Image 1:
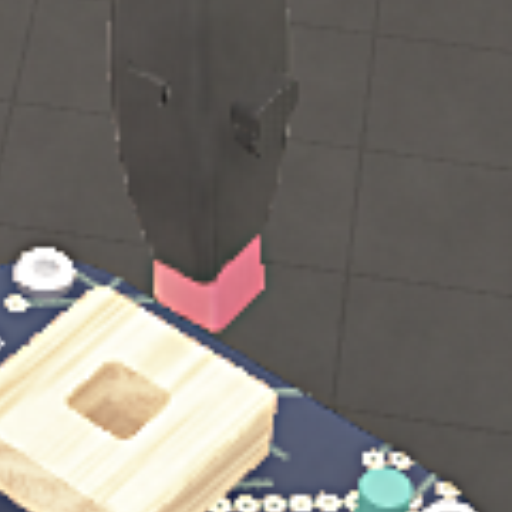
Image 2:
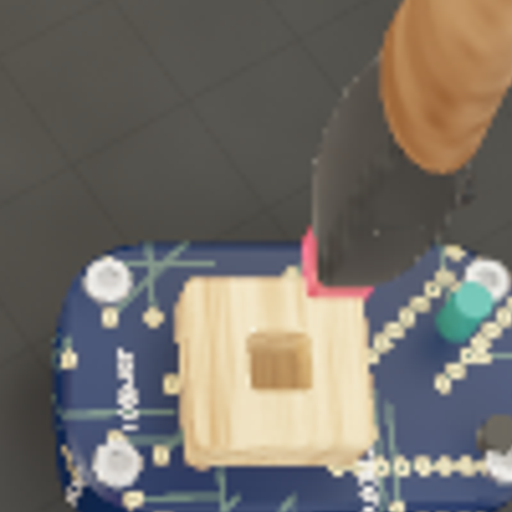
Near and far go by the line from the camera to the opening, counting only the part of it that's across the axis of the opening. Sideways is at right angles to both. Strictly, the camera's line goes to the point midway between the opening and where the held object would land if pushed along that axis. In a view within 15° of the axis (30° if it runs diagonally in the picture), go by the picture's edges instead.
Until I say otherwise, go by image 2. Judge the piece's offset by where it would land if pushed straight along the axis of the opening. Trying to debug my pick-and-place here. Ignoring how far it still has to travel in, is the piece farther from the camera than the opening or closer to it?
Farther

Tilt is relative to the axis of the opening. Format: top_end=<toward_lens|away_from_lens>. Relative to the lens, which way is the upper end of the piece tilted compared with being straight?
top_end=toward_lens
